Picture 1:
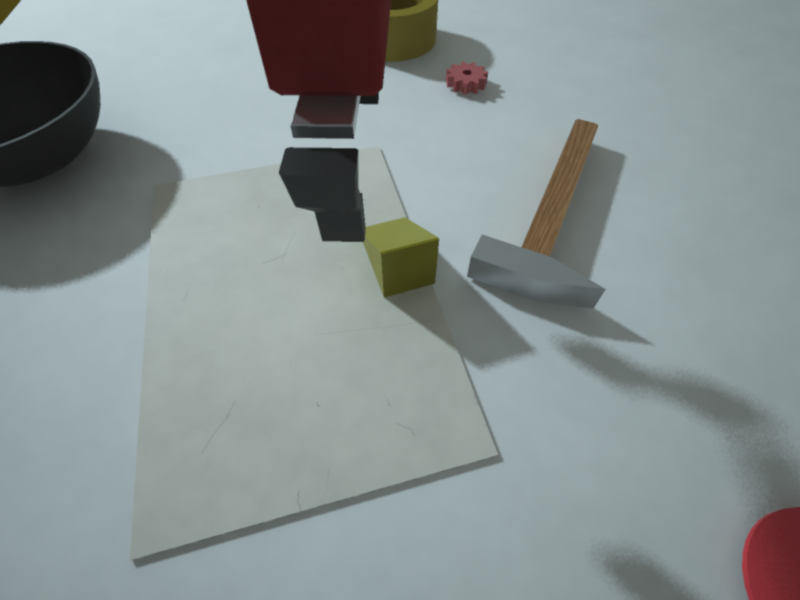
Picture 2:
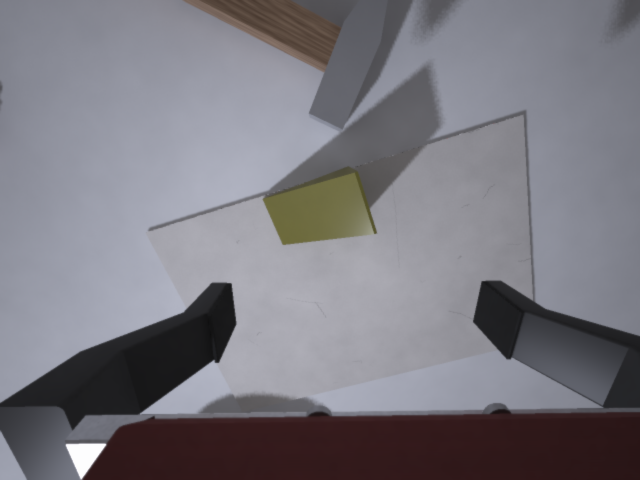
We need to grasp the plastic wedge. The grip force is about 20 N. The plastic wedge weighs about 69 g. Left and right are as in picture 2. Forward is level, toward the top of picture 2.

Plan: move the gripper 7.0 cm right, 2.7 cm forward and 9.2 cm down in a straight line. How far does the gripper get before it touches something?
About 8.8 cm
